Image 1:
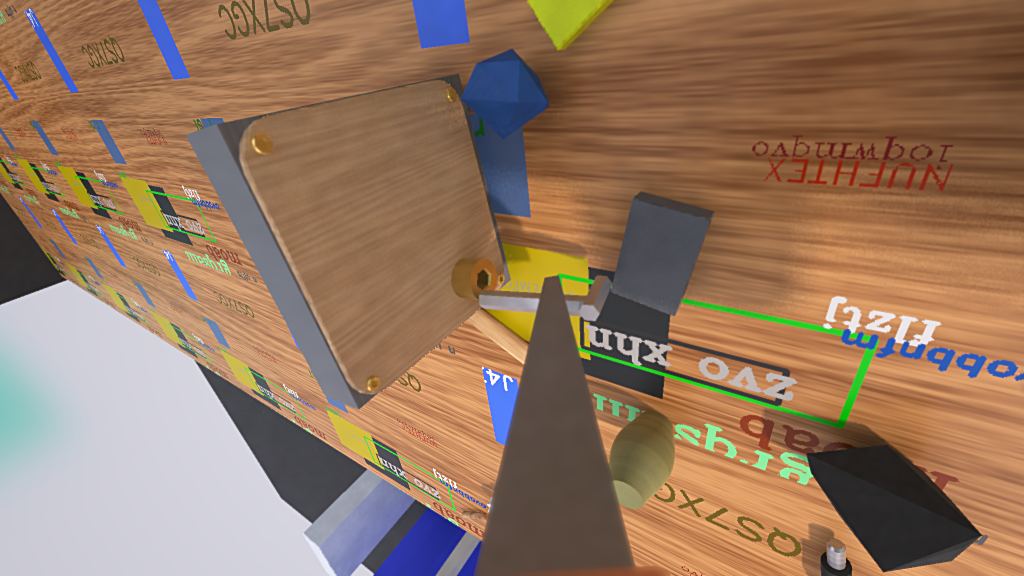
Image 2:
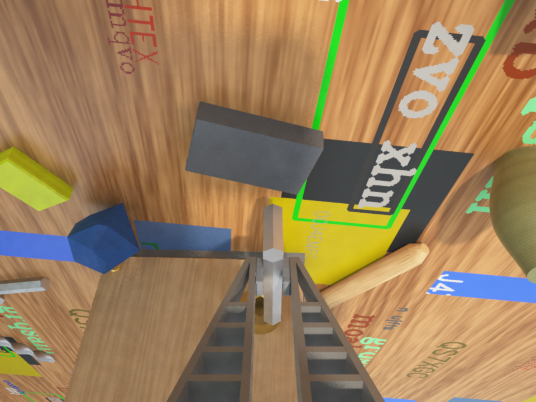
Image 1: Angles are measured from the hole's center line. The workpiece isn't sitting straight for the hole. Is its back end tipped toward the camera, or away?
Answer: Away
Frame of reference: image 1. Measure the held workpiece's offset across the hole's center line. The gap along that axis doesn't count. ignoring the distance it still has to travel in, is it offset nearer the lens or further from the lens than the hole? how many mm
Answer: nearer the lens, 2 mm
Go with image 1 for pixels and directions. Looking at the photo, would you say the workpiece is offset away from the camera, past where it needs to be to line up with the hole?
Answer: No
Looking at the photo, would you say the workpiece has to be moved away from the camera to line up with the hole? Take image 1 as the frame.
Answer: Yes
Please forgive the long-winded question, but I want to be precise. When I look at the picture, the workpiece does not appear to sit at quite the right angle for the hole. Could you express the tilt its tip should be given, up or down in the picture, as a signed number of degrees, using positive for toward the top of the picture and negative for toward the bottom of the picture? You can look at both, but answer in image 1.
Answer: +2°
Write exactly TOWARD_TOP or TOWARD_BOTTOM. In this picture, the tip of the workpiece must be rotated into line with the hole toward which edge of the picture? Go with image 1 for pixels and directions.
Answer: TOWARD_TOP
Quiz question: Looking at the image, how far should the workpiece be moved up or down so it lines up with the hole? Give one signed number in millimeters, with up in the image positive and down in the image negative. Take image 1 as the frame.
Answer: +7 mm
